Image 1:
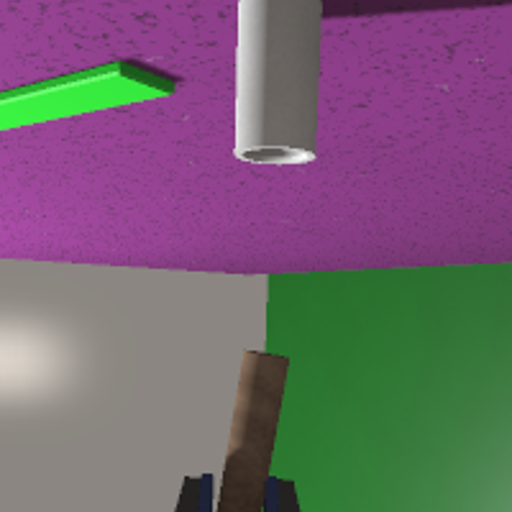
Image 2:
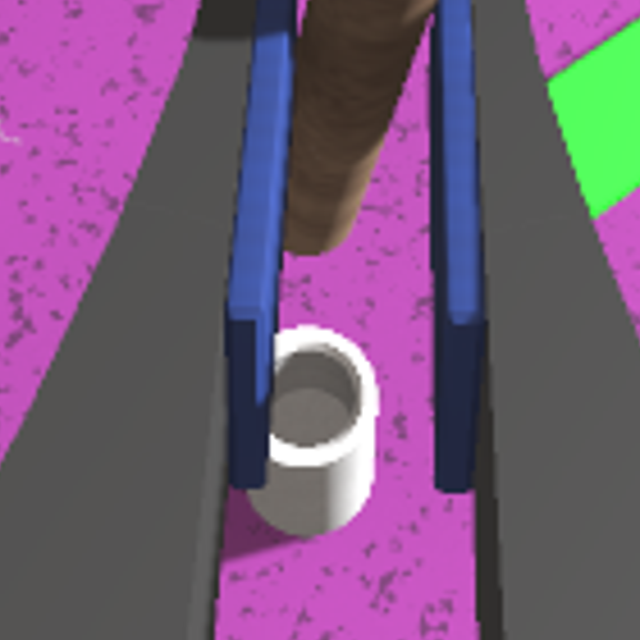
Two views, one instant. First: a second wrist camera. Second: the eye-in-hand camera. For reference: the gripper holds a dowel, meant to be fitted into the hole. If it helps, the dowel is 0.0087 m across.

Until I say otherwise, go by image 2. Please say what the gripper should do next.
Swing the dowel's rear end 8° left, pivoting on its tip. Move the dowel 4.4 mm towards the camera. Then guide it straight in.
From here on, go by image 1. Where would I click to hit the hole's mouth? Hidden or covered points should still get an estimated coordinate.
(275, 156)
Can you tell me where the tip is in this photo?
(267, 354)
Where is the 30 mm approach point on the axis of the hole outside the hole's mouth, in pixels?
(269, 331)
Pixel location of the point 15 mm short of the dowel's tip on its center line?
(253, 432)
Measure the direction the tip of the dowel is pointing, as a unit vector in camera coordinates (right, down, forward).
[0.17, -0.97, -0.17]
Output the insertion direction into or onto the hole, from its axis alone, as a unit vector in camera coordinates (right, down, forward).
[0.03, -0.99, -0.17]
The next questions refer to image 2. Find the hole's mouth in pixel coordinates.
(306, 395)
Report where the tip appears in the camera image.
(305, 208)
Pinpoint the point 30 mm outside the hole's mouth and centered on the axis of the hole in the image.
(302, 277)
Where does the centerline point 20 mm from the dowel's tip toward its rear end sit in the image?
(339, 101)
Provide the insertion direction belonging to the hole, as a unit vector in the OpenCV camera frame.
[-0.03, 0.58, 0.81]
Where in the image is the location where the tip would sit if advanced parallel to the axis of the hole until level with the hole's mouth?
(309, 352)
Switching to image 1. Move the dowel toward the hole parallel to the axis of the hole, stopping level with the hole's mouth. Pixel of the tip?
(273, 161)
